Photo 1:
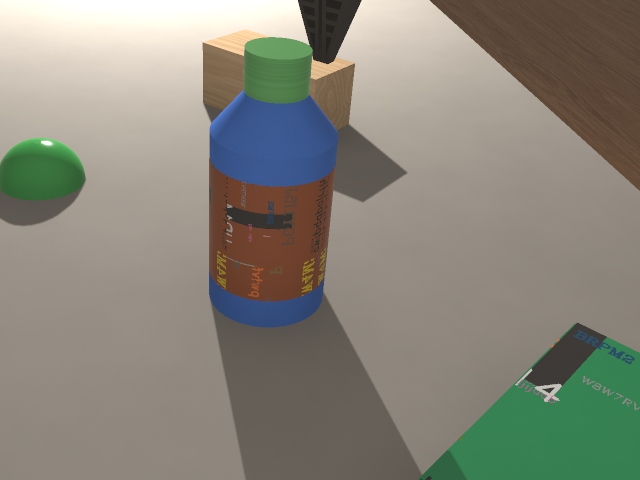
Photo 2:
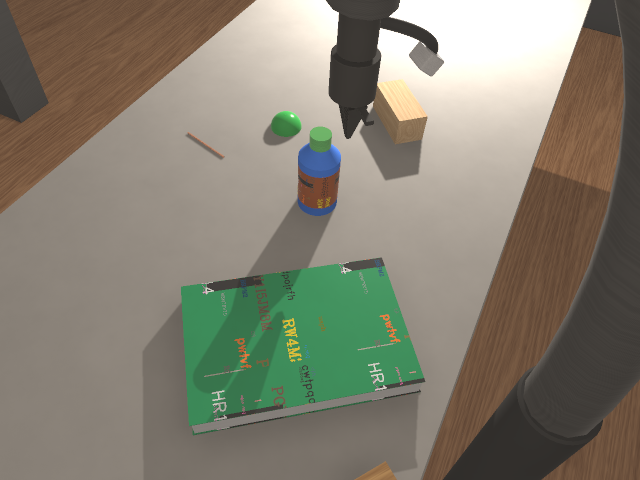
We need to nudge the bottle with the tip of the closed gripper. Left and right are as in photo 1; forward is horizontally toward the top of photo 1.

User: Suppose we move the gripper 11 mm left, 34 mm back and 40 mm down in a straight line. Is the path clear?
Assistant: No
